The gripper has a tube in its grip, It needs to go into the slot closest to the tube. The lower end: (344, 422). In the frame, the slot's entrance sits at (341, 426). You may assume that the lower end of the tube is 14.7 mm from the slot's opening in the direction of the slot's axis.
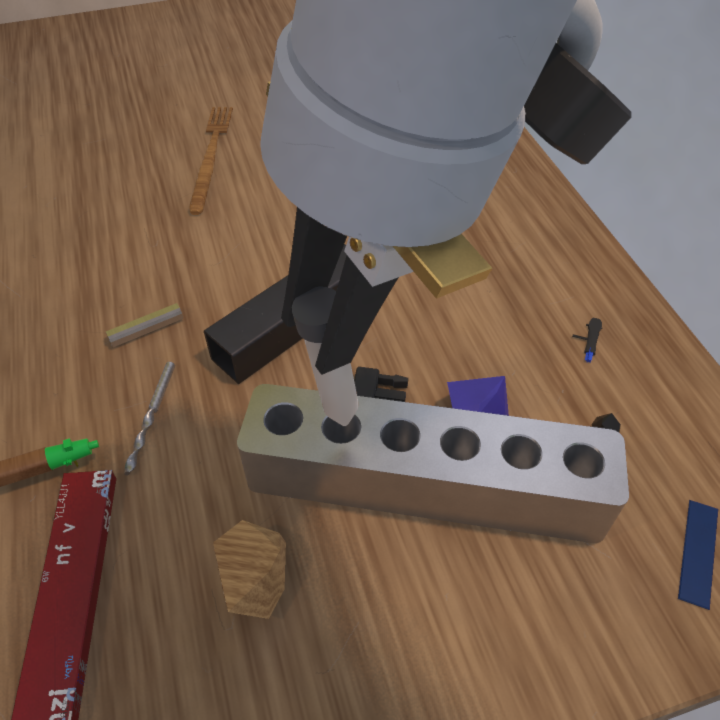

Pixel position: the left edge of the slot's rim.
(322, 427)
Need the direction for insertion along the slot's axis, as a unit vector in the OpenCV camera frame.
[0.01, 0.63, 0.78]
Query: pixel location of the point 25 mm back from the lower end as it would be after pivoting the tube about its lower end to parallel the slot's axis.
(343, 393)
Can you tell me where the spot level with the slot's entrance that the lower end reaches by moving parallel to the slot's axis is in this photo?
(345, 437)
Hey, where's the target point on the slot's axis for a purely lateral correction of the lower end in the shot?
(340, 410)
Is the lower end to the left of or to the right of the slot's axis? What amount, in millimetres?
2 mm right
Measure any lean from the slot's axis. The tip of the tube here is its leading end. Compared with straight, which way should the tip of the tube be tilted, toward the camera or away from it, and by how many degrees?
Toward the camera, 1.6°
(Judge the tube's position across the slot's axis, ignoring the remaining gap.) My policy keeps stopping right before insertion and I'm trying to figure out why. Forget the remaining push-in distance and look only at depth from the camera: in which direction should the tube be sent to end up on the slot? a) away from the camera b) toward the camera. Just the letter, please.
a
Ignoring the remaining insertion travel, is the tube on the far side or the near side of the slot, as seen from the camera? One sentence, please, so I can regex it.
It is on the near side.
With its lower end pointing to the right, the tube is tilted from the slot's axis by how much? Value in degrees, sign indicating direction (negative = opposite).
6.2
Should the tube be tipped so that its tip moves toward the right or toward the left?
Its tip should move toward the left.
